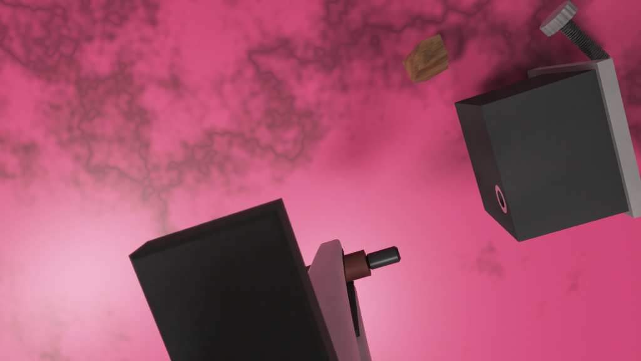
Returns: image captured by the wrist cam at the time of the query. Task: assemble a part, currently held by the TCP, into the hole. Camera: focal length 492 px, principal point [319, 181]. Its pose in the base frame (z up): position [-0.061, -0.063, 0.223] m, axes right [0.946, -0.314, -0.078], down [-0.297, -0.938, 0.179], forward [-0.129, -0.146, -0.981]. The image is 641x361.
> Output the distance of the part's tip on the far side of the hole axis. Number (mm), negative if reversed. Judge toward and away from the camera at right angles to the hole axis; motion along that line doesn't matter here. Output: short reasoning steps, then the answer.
Tip at [399, 253], hole at [500, 198]
Gap along the axis ≈ 38.2 mm
Pushed straight in, it lands at [514, 220]
Its miss has a component of 5.5 px to the near side
Scale that way ≈ 0.64 px/mm
Offset = 5.5 / 0.64 = 8.6 mm
Answer: -8.6

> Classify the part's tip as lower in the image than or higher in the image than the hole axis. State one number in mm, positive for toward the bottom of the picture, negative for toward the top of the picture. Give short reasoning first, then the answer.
Tip at [399, 253], hole at [500, 198]
Gap along the axis ≈ 38.2 mm
Pushed straight in, it lands at [514, 220]
Its miss has a component of 24.0 px toward the bottom of the picture
Scale that way ≈ 3.07 px/mm
Offset = 24.0 / 3.07 = 7.8 mm
Answer: 7.8

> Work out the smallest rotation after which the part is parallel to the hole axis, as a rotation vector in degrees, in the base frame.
[0, 0, 0]

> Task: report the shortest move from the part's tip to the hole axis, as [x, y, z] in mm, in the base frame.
[0.0, 4.8, -10.6]
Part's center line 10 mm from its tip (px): [370, 261]
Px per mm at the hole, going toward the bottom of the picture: 3.0
